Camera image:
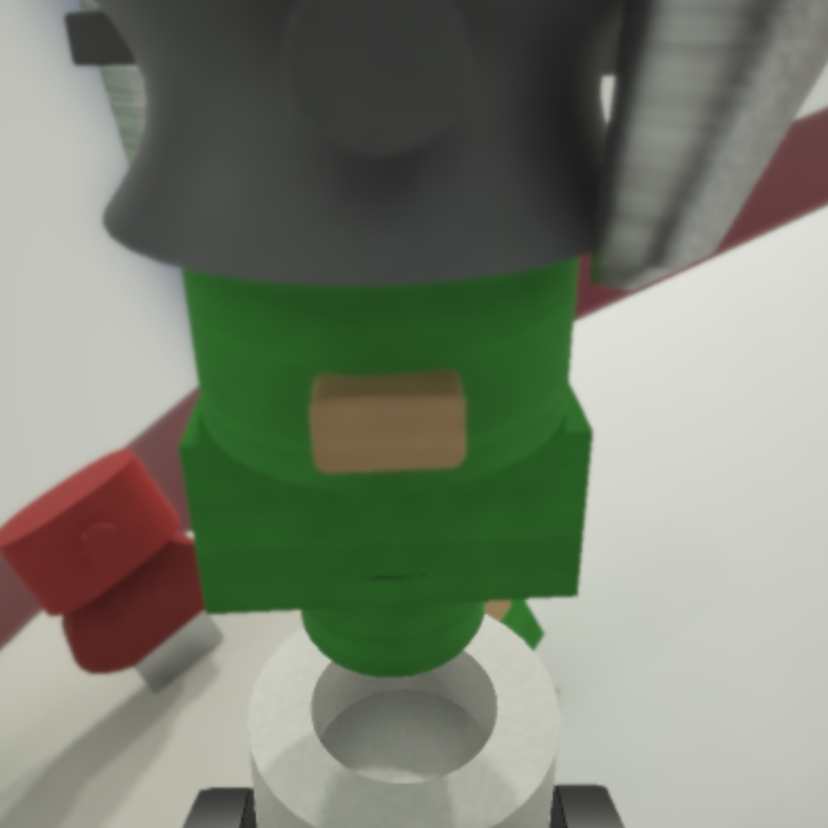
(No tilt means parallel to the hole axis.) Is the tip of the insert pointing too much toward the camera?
No
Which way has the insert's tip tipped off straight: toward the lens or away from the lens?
Away from the lens, by 3°.
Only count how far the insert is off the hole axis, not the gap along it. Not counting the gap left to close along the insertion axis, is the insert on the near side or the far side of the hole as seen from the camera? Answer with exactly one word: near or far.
far
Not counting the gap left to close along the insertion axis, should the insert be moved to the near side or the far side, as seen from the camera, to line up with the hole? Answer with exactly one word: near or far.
near
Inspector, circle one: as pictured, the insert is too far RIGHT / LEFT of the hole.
Left
